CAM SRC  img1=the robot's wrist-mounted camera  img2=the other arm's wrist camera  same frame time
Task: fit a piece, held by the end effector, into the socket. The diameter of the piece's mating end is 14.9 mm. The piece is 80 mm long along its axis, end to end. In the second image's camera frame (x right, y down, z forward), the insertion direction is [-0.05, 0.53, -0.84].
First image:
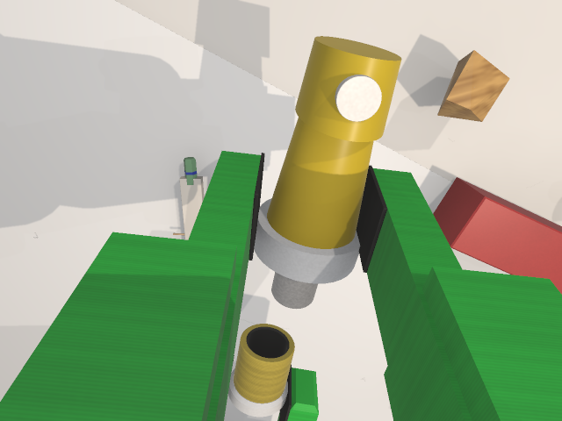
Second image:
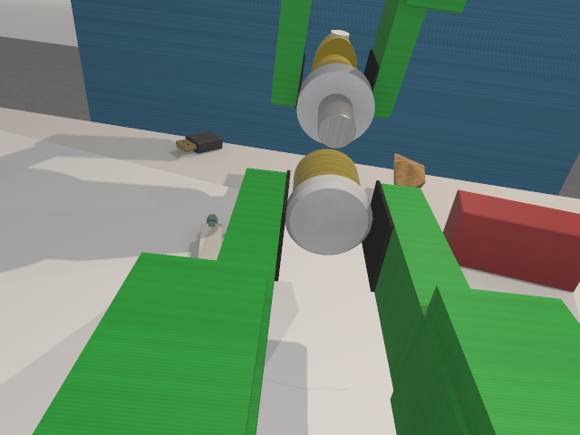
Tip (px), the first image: x=292, y=293
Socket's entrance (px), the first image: x=267, y=341
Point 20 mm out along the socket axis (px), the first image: x=277, y=299
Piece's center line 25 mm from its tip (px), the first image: x=307, y=234
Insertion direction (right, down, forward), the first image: [-0.18, 0.91, 0.38]
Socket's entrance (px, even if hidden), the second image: x=325, y=178
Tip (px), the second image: x=336, y=132
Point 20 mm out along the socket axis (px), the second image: x=324, y=154
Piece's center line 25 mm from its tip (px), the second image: x=335, y=105
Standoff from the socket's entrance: 28.1 mm
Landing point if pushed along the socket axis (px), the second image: x=341, y=162
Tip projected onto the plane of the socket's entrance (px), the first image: x=277, y=355
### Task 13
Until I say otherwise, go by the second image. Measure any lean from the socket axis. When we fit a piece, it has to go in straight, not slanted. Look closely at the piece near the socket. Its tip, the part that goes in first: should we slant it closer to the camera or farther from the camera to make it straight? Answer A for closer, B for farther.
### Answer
A
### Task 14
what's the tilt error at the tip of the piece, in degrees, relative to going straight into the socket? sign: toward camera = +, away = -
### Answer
-7°
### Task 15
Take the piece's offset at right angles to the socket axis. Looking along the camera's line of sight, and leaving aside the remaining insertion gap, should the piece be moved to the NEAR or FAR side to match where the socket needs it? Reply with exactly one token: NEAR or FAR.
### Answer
FAR
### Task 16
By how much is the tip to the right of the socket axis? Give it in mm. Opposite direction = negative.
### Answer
5.7
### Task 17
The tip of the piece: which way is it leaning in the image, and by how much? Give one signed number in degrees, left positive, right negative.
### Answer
2°
